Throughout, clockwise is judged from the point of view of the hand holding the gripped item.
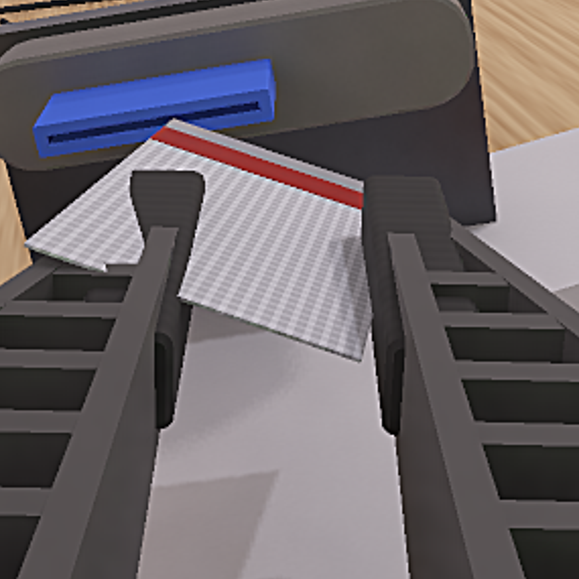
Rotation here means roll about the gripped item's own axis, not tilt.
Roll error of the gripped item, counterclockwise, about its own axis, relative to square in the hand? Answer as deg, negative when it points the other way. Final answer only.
-15

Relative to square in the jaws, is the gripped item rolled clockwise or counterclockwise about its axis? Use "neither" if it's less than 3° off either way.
clockwise
